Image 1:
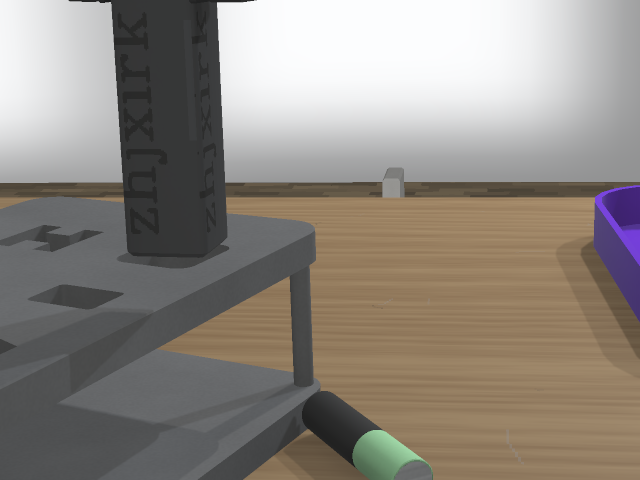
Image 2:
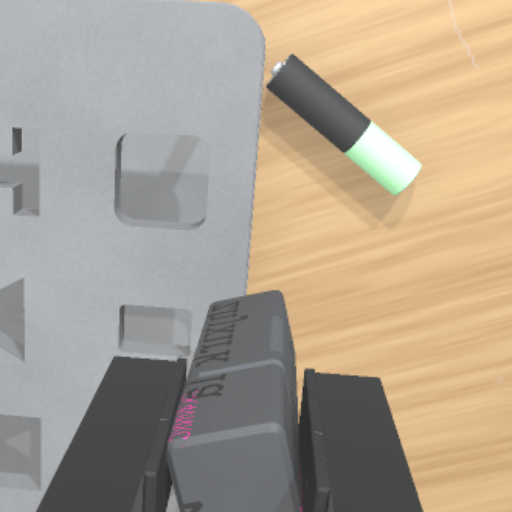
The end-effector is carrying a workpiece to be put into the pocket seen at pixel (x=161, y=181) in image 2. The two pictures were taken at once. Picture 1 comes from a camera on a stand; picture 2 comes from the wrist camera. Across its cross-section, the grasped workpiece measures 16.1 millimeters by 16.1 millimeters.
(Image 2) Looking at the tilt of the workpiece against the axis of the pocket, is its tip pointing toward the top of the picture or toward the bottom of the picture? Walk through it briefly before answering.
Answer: Tip at x=252, y=330
50 mm back along its center line: x=242, y=415
If it were straight, that would be at x=246, y=426
The difference has a component of 10.4 px toward the top of the picture
At about 5.72 px/mm, that's 10.4 / 5.72 = 1.8 mm
Its back end leans asin(1.8 / 50) = 2° that way, so its tip points toward the bottom of the picture
Answer: Down
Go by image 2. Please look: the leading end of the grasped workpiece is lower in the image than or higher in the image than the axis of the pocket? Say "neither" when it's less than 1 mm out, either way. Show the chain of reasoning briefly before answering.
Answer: Tip at x=252, y=330, pocket at x=161, y=181
Gap along the axis ≈ 11.0 mm
Pushed straight in, it lands at x=253, y=315
Its miss has a component of 131.8 px toward the bottom of the picture
Scale that way ≈ 4.42 px/mm
Offset = 131.8 / 4.42 = 29.8 mm
Answer: Lower
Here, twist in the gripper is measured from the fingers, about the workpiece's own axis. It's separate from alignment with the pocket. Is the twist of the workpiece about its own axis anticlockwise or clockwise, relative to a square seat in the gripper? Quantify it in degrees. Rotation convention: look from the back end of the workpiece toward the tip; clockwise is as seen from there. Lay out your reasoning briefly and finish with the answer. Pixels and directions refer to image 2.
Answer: Across its tip, its midline runs from x=219, y=336 to x=285, y=324
Square in the fingers, that would run from x=219, y=327 to x=285, y=333
So it's rolled about 16° anticlockwise
Answer: 16 degrees anticlockwise
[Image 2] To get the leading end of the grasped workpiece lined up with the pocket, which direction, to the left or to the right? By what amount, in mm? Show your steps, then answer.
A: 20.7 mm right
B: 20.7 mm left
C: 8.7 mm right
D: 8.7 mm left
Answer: Tip at x=252, y=330, pocket at x=161, y=181
Gap along the axis ≈ 11.0 mm
Pushed straight in, it lands at x=253, y=315
Its miss has a component of 93.2 px to the right
Scale that way ≈ 4.5 px/mm
Offset = 93.2 / 4.5 = 20.7 mm
Answer: B
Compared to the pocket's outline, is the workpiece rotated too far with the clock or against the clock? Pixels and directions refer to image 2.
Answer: against
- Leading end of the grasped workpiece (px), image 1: x=178, y=248
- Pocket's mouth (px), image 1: x=173, y=253
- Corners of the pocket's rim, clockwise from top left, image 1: x=109, y=260, x=162, y=237, x=235, y=246, x=185, y=270
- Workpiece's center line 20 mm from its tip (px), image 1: x=173, y=146
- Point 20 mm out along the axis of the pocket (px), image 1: x=167, y=166
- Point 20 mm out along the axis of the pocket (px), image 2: x=149, y=196
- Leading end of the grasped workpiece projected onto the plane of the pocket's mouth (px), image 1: x=182, y=301
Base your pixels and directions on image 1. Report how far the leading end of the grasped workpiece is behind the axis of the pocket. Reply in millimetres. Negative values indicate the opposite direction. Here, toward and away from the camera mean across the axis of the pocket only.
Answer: -36.3
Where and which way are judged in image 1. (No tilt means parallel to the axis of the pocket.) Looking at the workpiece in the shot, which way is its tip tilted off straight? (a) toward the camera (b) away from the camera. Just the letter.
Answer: a
